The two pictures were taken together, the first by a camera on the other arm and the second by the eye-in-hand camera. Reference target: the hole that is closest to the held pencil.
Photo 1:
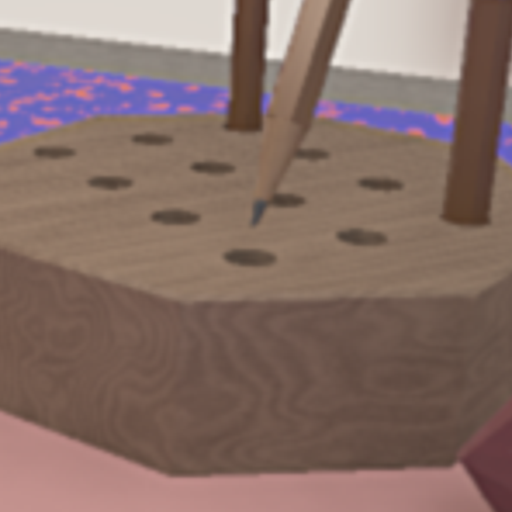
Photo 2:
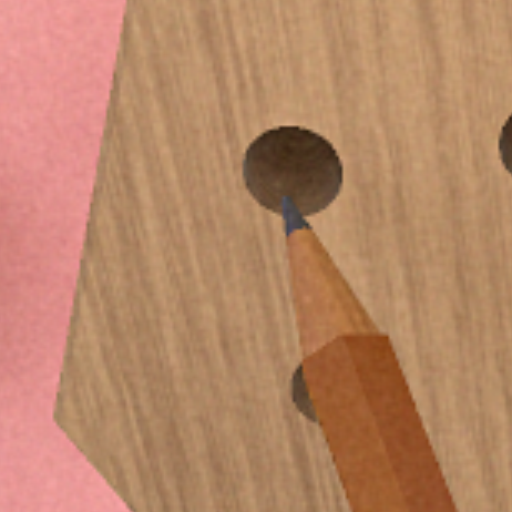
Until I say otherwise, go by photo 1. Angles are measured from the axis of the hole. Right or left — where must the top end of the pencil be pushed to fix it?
It must be pushed to the left.
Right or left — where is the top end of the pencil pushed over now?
It is pushed over to the right.
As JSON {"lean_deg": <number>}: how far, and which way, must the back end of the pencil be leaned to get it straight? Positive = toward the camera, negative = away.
{"lean_deg": 32}
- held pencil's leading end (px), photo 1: (253, 226)
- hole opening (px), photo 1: (249, 257)
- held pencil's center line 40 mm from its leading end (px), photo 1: (312, 45)
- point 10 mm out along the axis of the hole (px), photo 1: (253, 210)
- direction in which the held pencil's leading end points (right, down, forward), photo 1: [-0.32, 0.94, -0.09]
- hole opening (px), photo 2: (292, 172)
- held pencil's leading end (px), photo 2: (285, 198)
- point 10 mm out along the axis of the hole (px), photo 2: (284, 209)
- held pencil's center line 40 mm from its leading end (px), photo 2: (402, 507)
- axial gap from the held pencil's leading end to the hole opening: 6.7 mm
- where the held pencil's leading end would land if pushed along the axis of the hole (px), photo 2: (291, 174)
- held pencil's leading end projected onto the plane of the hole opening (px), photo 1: (251, 257)
